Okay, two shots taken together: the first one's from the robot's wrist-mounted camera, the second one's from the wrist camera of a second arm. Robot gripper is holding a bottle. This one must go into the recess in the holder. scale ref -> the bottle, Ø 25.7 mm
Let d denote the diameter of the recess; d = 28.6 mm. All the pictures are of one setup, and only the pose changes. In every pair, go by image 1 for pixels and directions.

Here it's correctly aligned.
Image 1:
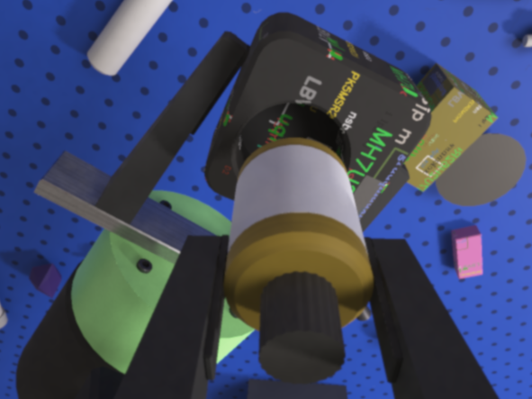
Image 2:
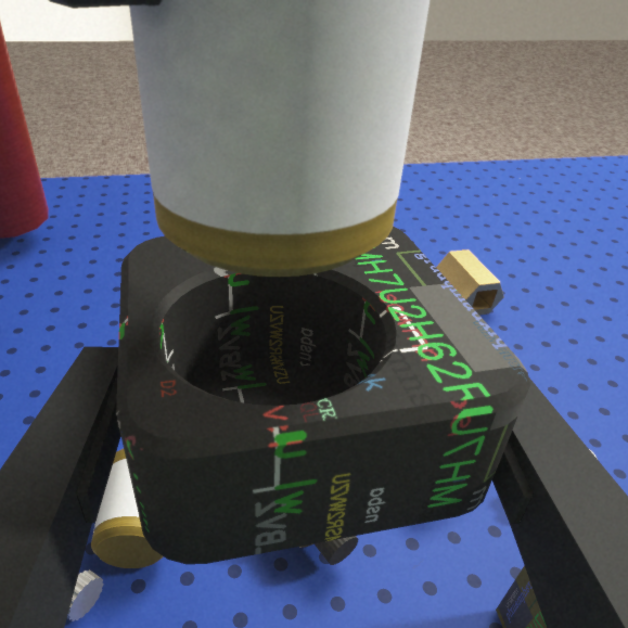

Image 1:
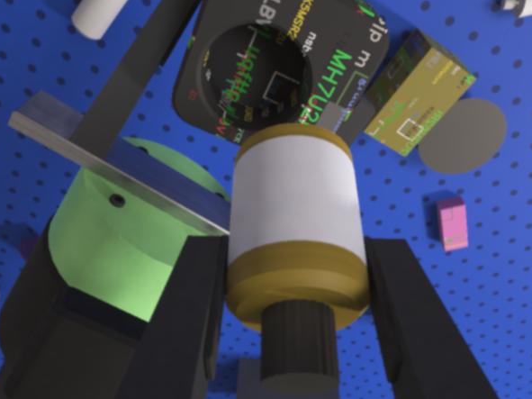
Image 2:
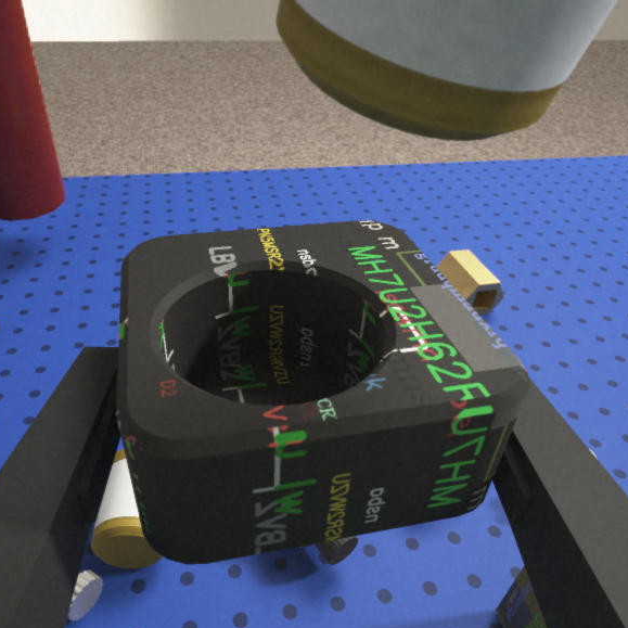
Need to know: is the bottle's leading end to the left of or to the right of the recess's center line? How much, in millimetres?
Right, 10 mm
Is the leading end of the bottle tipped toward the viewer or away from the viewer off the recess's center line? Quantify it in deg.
Toward, 18°

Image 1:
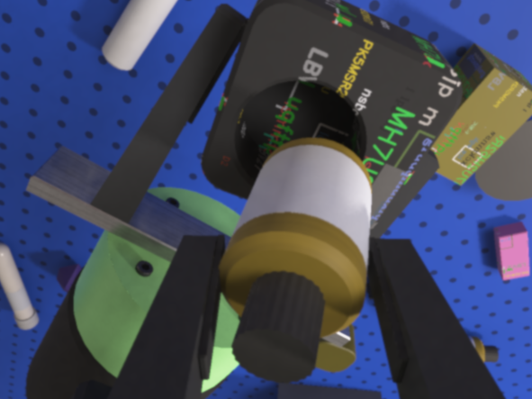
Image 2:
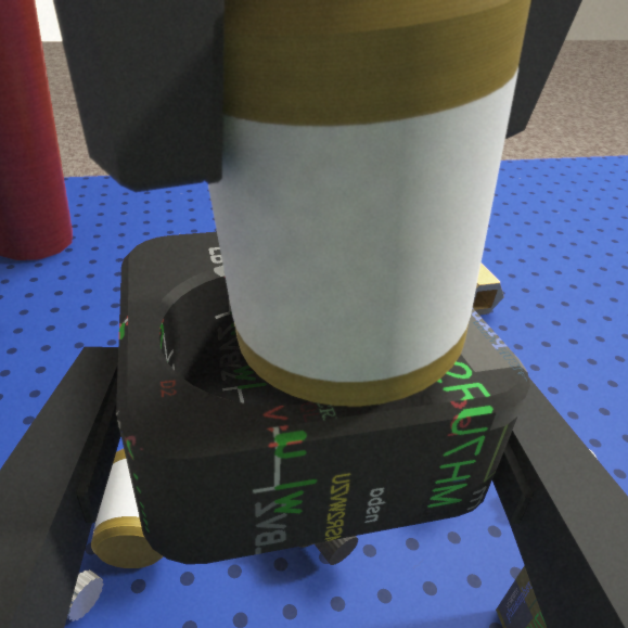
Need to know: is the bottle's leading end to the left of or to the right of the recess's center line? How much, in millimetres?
Right, 4 mm
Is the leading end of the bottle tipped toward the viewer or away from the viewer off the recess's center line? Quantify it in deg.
0°

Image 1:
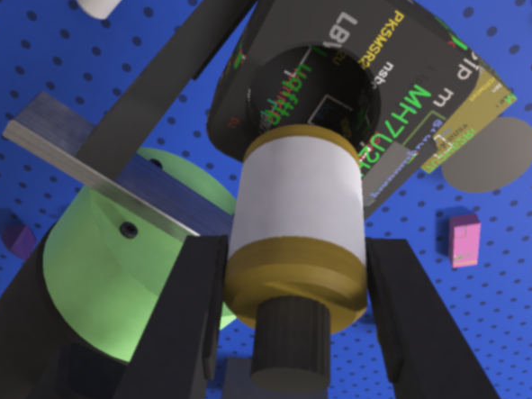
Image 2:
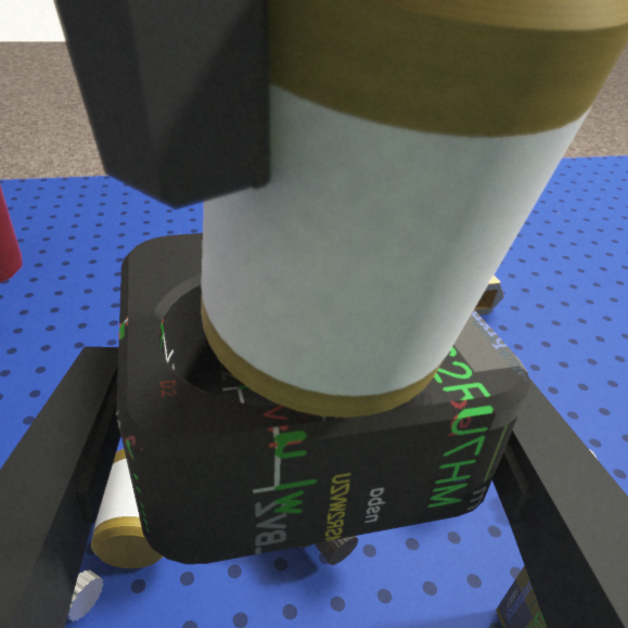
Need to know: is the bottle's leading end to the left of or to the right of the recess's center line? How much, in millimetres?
Left, 3 mm
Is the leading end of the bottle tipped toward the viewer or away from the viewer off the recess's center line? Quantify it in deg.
Toward, 13°

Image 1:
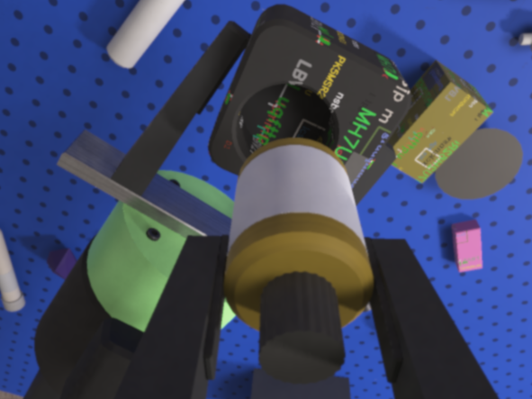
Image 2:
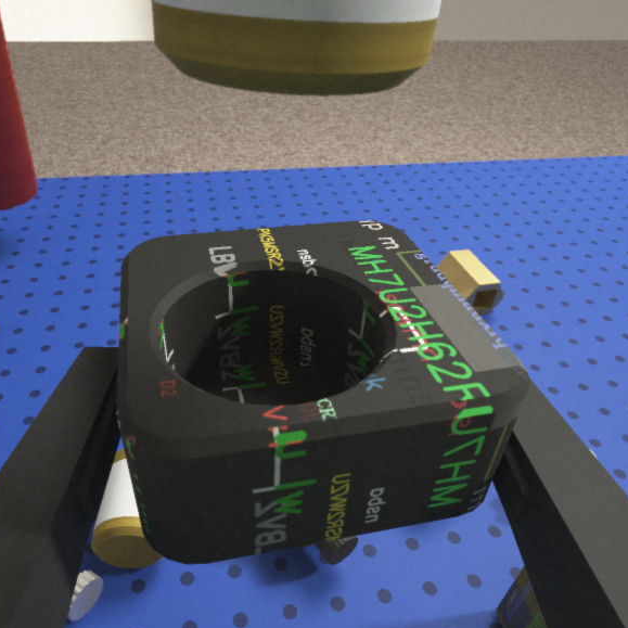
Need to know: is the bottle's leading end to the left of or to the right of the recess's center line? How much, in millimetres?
Right, 2 mm
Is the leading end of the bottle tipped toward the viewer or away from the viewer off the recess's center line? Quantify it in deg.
0°

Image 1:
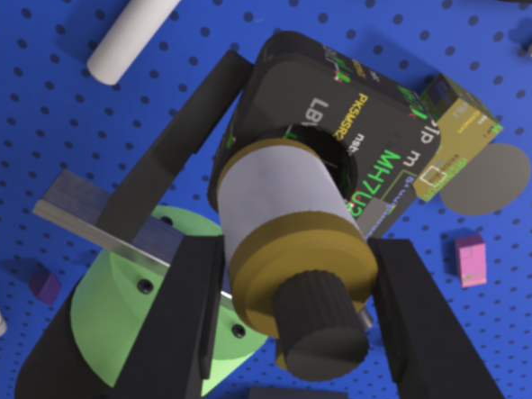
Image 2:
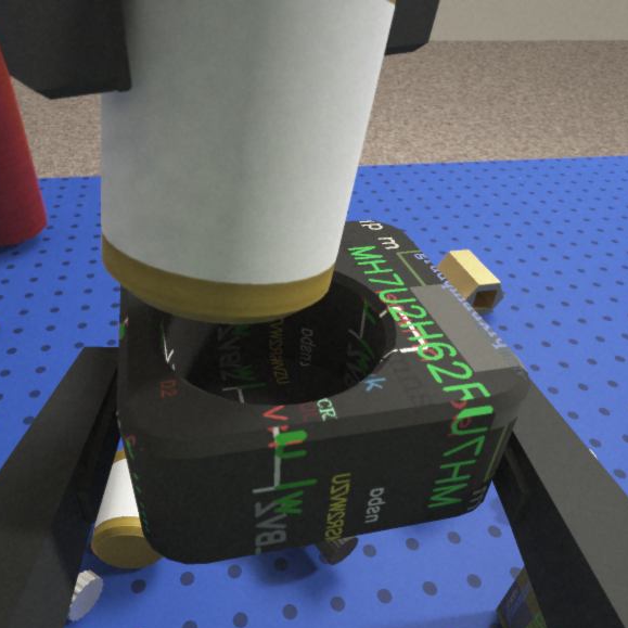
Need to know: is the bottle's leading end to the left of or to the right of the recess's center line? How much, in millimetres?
Left, 6 mm
